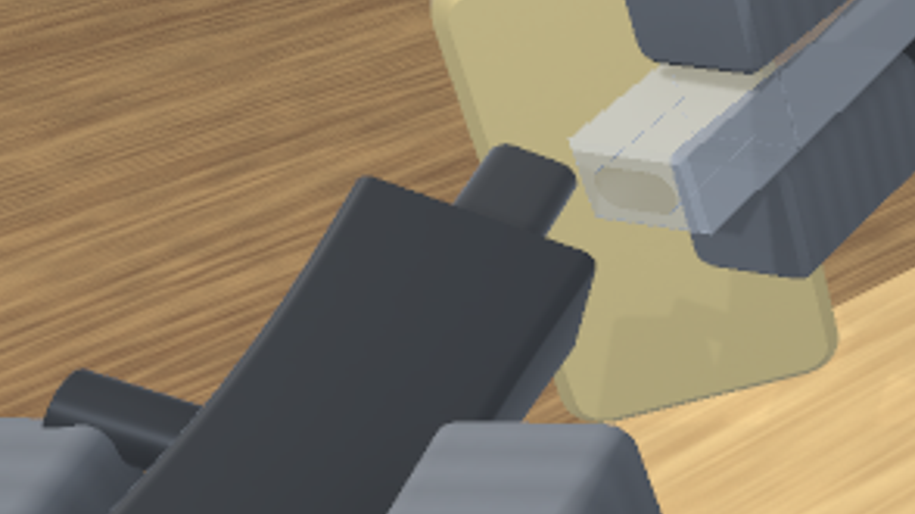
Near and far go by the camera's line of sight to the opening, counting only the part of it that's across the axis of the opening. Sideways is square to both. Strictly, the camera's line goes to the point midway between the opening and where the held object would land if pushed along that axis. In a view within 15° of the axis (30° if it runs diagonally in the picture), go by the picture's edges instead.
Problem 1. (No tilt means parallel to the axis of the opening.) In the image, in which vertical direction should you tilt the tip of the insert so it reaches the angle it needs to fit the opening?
Down
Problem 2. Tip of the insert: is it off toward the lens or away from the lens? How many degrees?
Away from the lens, 10.2°
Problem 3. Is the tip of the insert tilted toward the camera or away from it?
away
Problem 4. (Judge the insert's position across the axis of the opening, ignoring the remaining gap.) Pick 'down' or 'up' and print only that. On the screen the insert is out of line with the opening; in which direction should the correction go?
down
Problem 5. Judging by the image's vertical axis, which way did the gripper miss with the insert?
Up
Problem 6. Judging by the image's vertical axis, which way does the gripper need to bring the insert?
Down
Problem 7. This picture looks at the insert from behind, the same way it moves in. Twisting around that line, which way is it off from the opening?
Clockwise.
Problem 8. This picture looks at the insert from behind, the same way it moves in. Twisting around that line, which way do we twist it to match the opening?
Counterclockwise.
